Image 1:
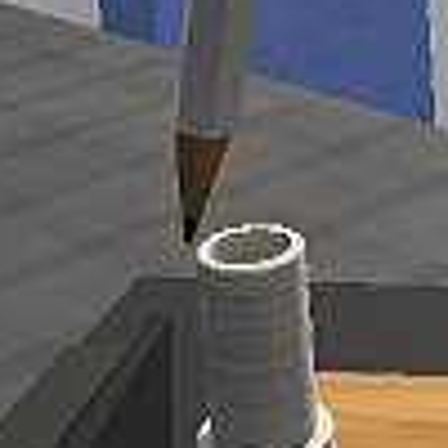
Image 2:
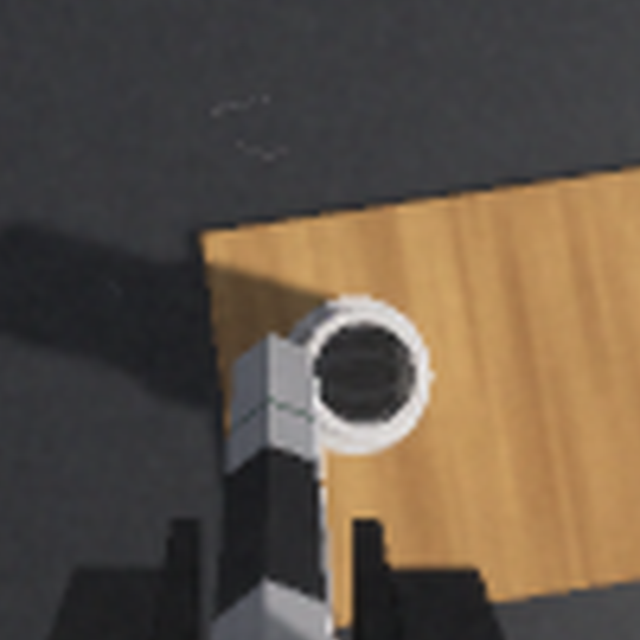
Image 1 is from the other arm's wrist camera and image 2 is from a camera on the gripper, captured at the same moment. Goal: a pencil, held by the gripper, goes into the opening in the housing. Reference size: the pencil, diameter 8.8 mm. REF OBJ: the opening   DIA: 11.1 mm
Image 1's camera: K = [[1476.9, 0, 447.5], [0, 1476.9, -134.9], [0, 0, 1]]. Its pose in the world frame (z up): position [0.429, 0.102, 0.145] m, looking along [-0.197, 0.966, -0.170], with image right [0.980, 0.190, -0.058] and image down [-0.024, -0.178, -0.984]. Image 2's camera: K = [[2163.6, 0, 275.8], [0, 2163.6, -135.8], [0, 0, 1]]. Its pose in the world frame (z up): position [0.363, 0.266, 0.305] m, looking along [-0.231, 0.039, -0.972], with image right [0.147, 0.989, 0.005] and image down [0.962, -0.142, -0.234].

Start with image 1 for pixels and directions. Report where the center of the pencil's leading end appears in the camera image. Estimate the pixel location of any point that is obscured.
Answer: (188, 242)
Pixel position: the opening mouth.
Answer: (249, 246)
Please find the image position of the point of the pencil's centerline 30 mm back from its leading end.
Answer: (217, 21)
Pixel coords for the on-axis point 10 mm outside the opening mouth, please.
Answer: (243, 174)
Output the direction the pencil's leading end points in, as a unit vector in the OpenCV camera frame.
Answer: [-0.16, 0.96, 0.25]
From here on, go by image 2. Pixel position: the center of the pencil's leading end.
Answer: (276, 340)
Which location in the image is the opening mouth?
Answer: (364, 373)
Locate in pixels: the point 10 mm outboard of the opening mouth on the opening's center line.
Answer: (368, 373)
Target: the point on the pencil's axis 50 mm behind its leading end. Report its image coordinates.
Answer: (276, 472)
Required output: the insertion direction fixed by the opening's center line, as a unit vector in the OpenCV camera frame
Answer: [0.00, 0.23, 0.97]
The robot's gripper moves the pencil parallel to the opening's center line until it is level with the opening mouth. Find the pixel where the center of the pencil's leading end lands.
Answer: (276, 341)
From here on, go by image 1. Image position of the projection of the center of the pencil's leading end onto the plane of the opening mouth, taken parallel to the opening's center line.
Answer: (191, 275)
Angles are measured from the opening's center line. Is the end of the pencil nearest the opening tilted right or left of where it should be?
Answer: left
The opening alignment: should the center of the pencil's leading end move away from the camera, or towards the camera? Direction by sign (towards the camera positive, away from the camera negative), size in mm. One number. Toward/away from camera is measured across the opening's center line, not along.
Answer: -6.5
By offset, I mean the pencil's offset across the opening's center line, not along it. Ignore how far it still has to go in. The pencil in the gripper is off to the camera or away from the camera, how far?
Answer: To the camera, 6.5 mm.
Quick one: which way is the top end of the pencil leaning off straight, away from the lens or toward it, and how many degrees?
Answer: Toward the lens, 7°
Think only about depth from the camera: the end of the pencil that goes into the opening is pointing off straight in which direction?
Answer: Away from the camera
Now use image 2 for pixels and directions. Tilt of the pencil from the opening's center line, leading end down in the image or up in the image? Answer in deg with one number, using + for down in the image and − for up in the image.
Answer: -14
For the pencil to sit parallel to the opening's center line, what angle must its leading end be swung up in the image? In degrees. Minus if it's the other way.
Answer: -14
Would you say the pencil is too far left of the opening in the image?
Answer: Yes
